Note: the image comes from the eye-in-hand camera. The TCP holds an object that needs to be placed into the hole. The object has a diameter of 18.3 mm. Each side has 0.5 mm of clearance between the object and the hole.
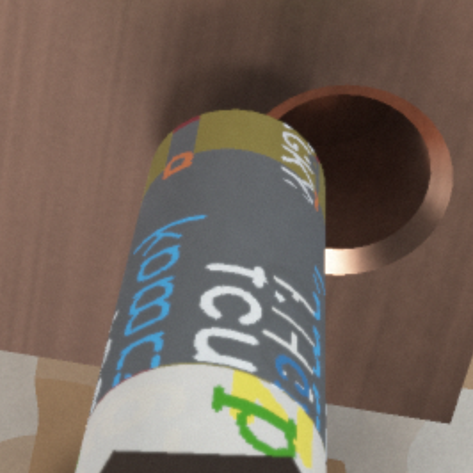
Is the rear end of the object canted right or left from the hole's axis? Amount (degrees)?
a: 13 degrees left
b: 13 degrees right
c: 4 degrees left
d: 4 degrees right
c
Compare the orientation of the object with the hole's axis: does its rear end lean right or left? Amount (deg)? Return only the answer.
left, 4 degrees
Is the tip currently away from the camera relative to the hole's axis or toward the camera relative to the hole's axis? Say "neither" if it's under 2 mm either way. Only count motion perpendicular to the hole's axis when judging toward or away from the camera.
toward
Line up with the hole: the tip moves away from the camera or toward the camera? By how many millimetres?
away, 3.5 mm
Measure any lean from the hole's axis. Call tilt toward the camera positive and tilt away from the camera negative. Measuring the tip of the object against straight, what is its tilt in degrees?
+2°
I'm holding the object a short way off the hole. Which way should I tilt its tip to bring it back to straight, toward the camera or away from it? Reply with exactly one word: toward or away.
away
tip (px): (236, 185)
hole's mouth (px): (342, 183)
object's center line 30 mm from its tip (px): (212, 379)
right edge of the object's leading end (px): (324, 181)
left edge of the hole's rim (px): (252, 190)
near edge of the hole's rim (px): (337, 102)
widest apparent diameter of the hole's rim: 181 px
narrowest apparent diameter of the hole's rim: 156 px
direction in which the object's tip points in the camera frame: [0.14, -0.46, 0.87]
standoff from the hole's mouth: 4.9 mm
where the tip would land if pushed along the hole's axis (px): (236, 162)
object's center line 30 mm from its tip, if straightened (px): (236, 365)
